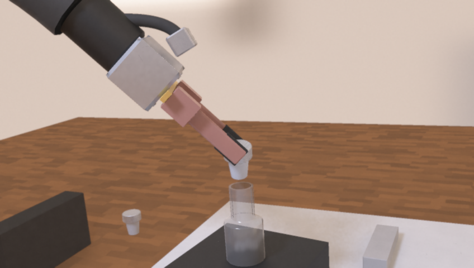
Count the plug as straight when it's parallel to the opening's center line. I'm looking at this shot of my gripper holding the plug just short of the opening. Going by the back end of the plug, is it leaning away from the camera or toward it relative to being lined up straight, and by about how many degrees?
Toward the camera, 15°
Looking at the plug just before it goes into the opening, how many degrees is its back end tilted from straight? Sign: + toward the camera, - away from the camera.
+15°
